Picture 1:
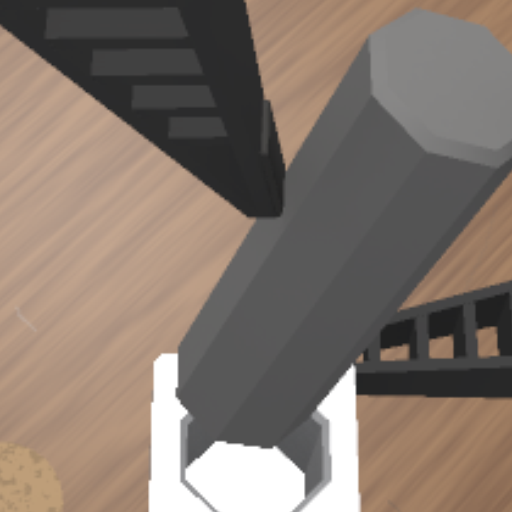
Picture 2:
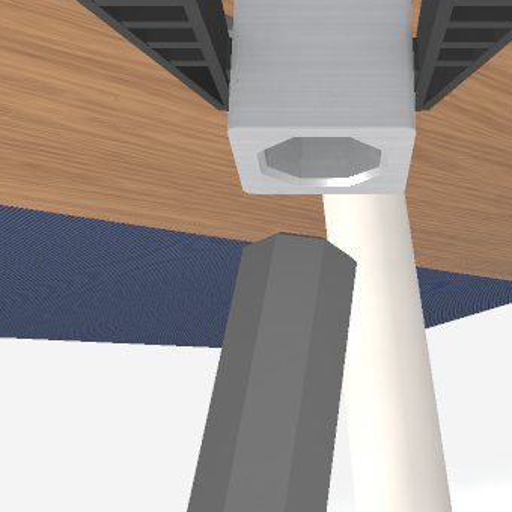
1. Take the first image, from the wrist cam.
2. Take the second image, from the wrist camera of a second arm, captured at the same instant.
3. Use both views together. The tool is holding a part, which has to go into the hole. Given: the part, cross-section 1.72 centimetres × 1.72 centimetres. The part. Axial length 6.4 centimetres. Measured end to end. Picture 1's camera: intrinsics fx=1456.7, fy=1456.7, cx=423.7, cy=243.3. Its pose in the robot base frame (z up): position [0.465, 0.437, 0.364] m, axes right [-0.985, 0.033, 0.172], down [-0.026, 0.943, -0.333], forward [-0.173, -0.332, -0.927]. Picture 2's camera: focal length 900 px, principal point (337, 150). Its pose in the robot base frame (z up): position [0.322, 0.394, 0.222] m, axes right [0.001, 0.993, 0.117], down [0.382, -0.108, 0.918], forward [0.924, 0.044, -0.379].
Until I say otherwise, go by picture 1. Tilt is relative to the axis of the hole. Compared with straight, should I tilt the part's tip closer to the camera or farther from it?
Farther from the camera.
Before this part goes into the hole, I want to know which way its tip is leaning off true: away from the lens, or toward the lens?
Toward the lens
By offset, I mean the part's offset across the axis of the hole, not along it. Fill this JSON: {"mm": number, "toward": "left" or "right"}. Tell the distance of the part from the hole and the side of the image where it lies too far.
{"mm": 3.7, "toward": "left"}
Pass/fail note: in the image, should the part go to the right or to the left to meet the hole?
To the right
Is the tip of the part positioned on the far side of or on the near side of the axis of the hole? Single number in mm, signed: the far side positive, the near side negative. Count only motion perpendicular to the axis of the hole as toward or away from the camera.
2.7
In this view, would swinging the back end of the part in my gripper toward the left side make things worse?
No
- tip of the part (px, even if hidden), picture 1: (241, 386)
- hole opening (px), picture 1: (255, 450)
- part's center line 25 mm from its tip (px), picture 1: (312, 287)
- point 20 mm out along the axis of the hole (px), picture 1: (268, 398)
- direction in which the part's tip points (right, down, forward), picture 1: [-0.41, 0.52, 0.75]
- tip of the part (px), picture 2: (300, 260)
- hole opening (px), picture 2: (322, 163)
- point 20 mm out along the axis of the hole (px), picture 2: (322, 288)
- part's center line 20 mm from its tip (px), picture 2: (280, 382)
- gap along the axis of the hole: 14.9 mm
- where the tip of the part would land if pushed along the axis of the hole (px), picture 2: (302, 170)
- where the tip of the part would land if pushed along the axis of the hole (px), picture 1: (233, 426)
